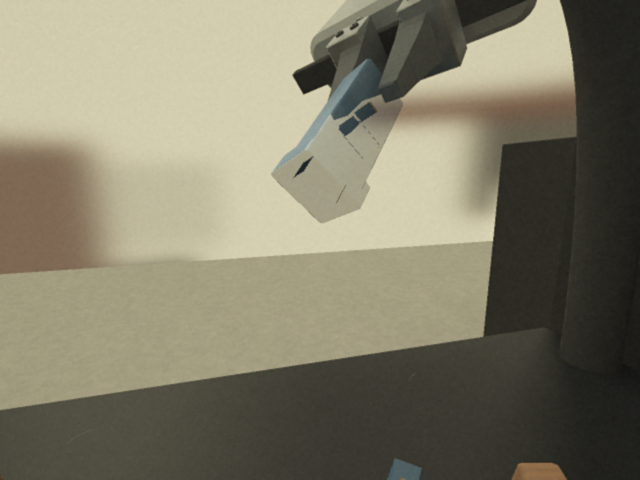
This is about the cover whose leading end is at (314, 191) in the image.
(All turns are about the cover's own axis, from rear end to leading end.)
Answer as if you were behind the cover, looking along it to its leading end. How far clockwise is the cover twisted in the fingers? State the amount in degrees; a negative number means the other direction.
14.5
